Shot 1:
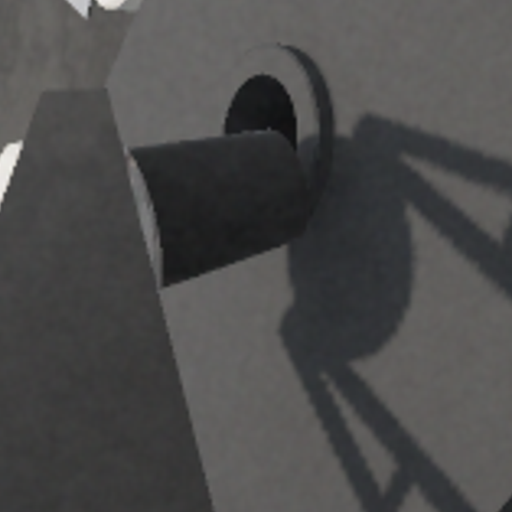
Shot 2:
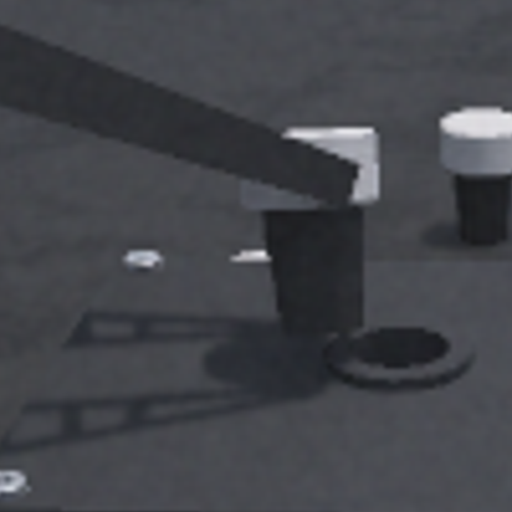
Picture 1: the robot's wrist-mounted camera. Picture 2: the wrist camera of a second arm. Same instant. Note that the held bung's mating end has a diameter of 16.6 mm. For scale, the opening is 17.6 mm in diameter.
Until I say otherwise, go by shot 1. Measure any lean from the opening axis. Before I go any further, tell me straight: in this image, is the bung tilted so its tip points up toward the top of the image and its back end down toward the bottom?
Yes
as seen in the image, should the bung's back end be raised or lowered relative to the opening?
it should be raised.
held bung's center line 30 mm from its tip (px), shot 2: (306, 148)
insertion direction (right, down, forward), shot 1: [0.89, 0.11, 0.45]
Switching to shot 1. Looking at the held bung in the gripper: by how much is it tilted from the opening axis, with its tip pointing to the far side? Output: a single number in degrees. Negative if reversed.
-7.3
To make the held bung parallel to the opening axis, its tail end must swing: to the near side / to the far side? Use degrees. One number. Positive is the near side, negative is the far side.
7.3
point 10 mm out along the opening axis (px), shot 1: (192, 136)
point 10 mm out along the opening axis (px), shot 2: (396, 292)
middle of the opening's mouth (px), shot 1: (258, 141)
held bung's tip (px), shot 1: (280, 185)
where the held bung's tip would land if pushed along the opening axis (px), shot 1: (308, 187)
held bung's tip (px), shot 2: (322, 329)
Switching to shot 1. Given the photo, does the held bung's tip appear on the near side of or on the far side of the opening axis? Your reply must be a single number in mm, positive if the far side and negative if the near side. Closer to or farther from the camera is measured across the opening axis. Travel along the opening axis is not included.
-11.9
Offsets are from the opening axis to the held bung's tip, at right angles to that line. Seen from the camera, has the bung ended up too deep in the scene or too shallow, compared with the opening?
Too shallow
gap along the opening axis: 4.3 mm
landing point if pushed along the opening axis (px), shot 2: (324, 353)
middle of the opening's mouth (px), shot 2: (399, 346)
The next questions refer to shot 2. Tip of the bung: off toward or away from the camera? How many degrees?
Toward, 16.7°
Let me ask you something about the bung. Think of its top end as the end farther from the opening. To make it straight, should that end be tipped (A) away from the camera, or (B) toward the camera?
B
